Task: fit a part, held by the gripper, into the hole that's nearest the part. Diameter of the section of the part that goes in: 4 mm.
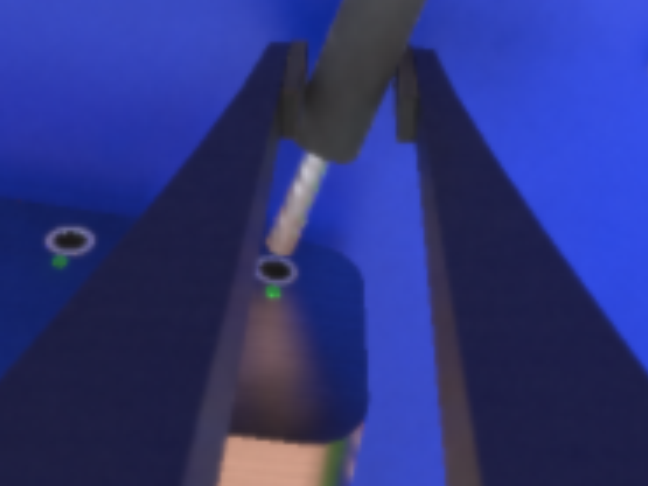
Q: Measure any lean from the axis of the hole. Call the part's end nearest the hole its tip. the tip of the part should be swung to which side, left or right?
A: right
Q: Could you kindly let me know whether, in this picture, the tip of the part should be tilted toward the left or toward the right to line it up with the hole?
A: The tip should be tilted toward the right.
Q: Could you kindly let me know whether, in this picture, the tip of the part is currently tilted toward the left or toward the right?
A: The tip is tilted toward the left.
